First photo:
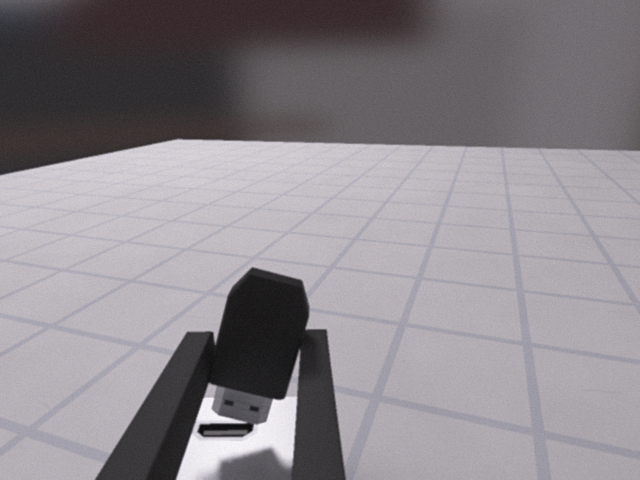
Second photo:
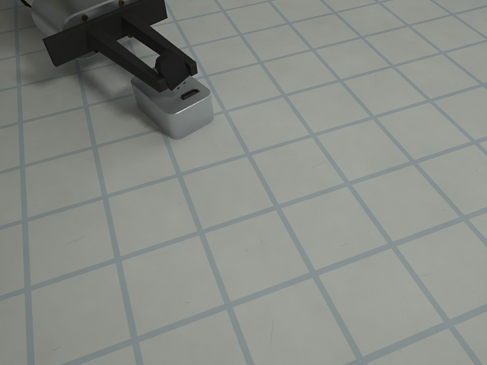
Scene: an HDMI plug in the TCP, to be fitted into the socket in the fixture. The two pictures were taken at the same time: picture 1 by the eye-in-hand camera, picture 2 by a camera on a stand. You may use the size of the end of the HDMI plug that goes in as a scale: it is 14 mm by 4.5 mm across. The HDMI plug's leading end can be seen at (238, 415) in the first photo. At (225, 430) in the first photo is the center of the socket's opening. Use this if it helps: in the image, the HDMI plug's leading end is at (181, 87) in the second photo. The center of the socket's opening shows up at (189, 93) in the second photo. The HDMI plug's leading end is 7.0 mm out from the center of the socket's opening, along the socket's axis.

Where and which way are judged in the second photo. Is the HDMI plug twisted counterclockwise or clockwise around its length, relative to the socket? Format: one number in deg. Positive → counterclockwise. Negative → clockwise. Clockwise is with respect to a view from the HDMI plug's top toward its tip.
1

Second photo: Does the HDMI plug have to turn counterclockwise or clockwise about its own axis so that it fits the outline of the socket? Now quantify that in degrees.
1° clockwise

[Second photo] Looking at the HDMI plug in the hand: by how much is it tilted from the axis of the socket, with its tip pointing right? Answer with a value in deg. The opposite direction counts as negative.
11

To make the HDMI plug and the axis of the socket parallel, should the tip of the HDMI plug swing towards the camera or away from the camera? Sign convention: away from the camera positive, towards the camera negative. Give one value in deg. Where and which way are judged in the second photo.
-15

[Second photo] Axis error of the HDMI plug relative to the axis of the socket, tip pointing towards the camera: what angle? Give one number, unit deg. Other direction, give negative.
-15
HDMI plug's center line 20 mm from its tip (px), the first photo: (258, 342)
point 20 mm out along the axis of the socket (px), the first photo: (217, 364)
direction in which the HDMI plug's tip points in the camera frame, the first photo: [-0.27, 0.94, 0.21]
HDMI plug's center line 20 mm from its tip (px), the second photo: (172, 70)
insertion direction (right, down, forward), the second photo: [0.04, 0.65, 0.76]
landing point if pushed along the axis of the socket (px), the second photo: (182, 94)
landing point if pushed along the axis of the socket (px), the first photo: (241, 437)
